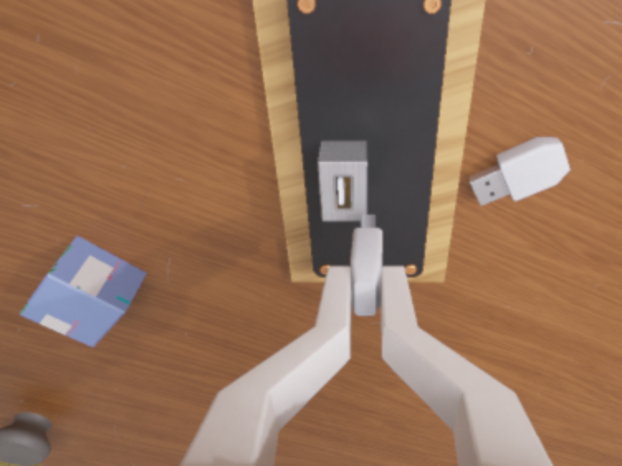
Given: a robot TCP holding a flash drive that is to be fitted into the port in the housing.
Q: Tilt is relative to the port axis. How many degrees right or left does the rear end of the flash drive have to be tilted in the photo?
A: 2° right.
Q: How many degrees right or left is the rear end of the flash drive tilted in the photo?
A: 2° left.
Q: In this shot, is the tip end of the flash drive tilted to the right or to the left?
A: It's tilted to the right.
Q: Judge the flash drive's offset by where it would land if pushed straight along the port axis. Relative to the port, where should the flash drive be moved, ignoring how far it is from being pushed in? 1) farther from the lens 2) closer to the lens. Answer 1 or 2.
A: 2
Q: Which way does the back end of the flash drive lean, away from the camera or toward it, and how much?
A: Toward the camera, 3 degrees.
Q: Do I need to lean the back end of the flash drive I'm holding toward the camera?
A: No.
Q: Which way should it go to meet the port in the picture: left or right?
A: Left
